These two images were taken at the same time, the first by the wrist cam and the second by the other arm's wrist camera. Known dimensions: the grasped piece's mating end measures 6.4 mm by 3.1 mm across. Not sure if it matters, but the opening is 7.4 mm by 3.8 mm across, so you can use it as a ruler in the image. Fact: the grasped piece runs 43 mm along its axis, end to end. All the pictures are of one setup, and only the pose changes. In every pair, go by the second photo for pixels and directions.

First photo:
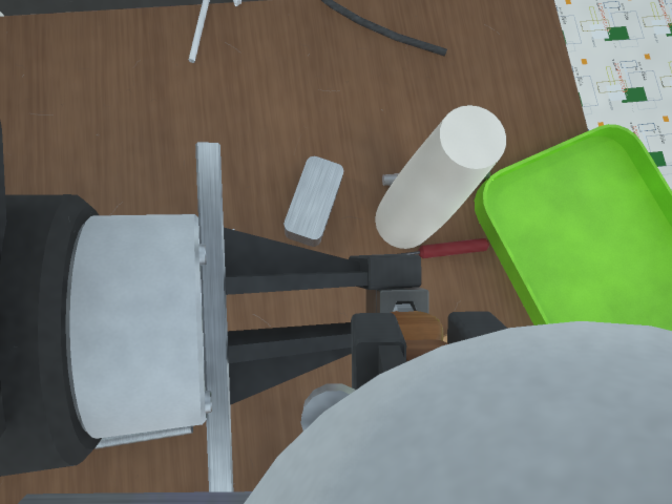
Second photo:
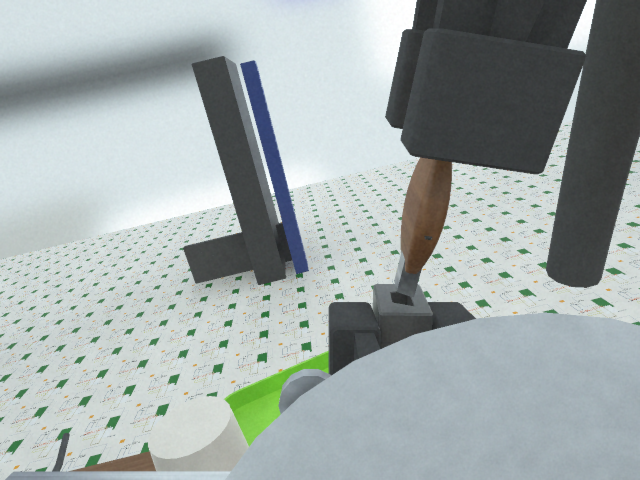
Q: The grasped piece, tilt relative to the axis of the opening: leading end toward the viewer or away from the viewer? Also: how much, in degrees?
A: Away, 5 degrees
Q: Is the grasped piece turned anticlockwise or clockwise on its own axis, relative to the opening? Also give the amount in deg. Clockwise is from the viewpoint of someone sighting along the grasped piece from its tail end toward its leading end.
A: Anticlockwise, 1 degree
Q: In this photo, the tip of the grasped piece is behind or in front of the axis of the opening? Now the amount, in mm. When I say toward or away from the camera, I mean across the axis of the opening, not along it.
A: In front, 1.3 mm
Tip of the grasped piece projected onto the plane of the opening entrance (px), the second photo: (402, 300)
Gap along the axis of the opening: 2.6 mm

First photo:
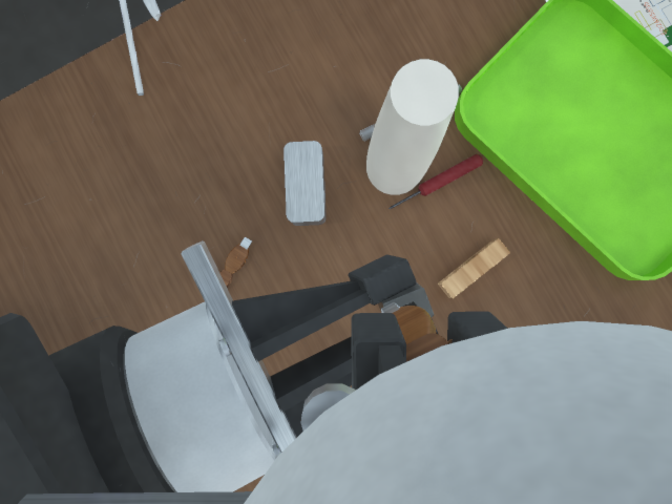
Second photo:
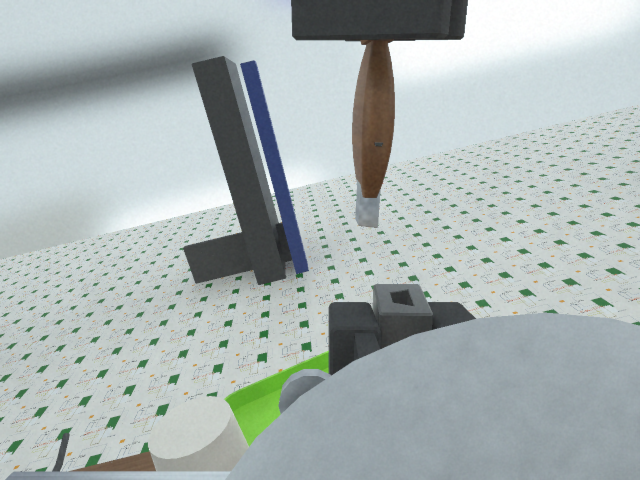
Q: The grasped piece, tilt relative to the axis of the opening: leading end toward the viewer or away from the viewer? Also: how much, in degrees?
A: 0 degrees
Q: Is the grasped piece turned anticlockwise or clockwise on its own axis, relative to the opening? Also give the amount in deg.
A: Anticlockwise, 5 degrees
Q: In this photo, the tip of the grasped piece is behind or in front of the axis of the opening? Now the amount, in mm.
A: In front, 7.8 mm
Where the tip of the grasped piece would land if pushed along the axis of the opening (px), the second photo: (362, 313)
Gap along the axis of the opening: 17.5 mm

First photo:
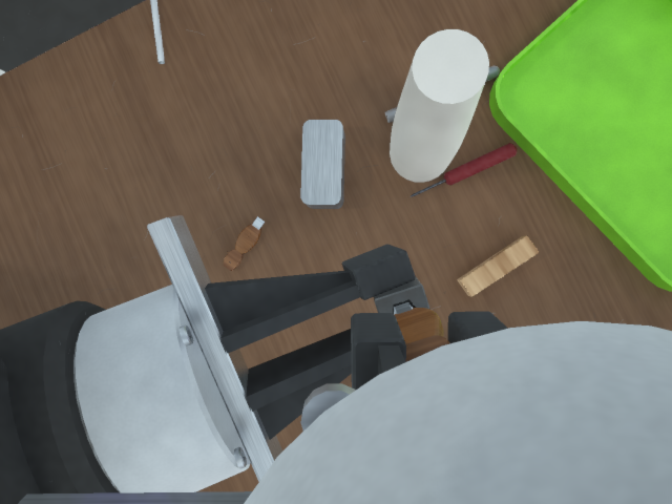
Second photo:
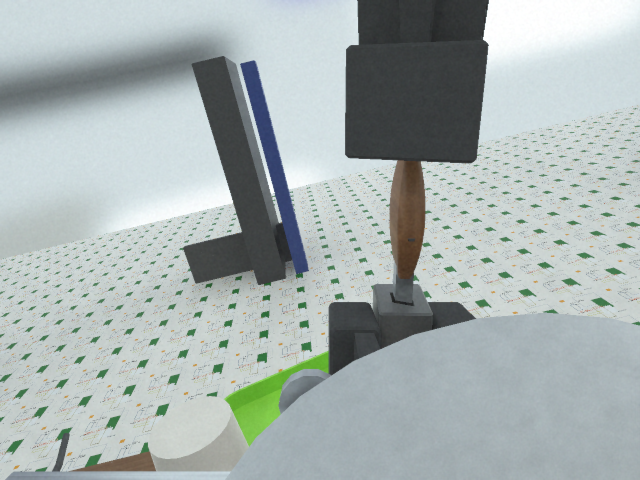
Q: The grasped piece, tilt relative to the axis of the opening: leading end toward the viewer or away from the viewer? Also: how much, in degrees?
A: 0 degrees
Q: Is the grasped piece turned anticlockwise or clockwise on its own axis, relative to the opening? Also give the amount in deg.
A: 0 degrees
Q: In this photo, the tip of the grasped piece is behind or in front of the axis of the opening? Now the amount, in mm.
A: In front, 0.2 mm
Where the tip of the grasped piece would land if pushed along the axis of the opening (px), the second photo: (401, 297)
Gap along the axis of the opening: 0.4 mm

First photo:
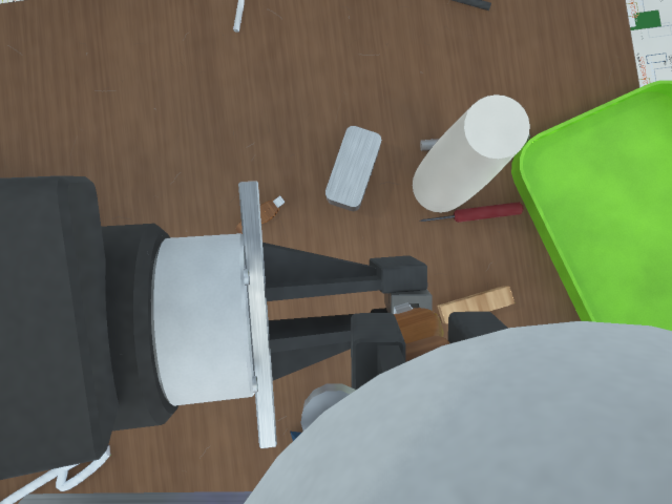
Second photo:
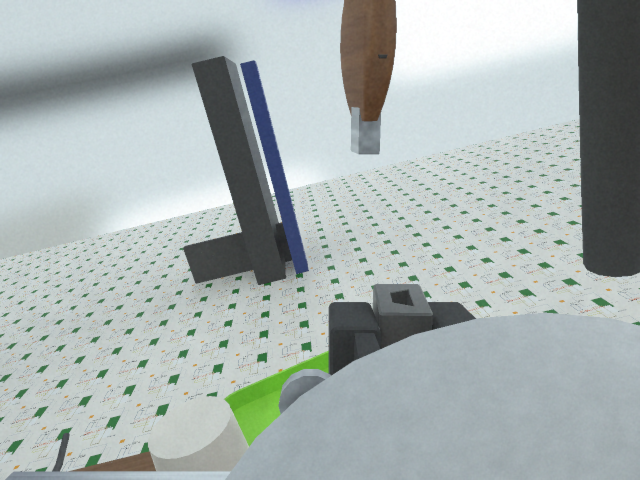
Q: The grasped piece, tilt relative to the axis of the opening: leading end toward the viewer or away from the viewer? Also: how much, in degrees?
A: 0 degrees
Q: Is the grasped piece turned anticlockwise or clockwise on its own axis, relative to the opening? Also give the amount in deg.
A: Anticlockwise, 16 degrees
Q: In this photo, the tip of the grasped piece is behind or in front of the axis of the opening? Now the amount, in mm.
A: In front, 8.0 mm
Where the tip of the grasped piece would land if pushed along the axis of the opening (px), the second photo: (359, 313)
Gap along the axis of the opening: 29.6 mm

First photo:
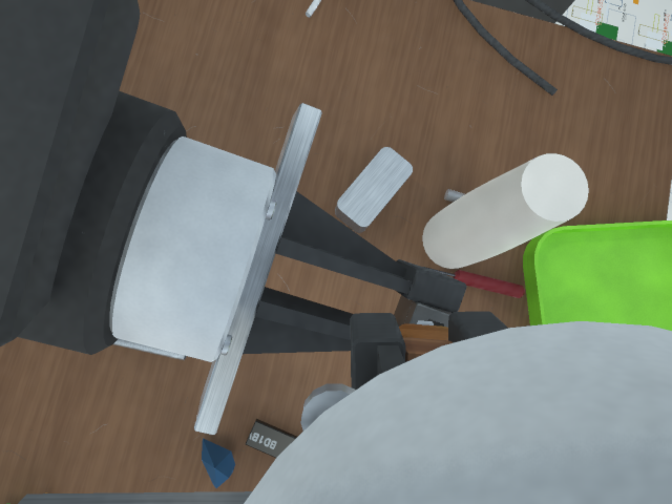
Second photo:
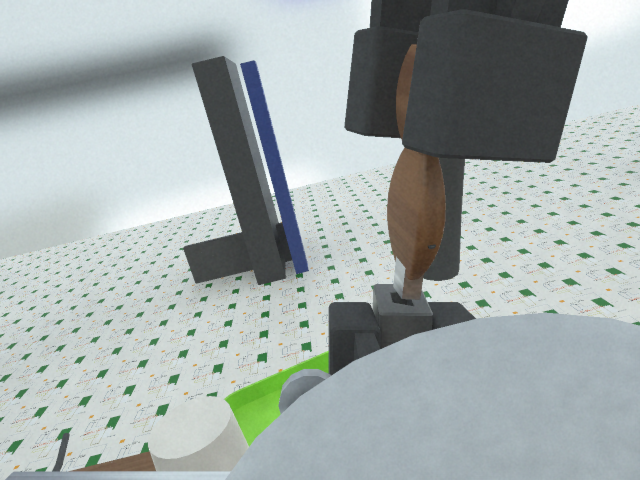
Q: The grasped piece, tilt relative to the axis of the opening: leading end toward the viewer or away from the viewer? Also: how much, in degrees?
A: Away, 12 degrees
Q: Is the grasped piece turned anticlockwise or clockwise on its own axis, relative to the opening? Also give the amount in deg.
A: Anticlockwise, 18 degrees
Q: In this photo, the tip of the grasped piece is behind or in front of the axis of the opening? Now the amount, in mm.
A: In front, 3.4 mm
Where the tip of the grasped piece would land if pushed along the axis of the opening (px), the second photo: (404, 305)
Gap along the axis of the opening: 2.8 mm
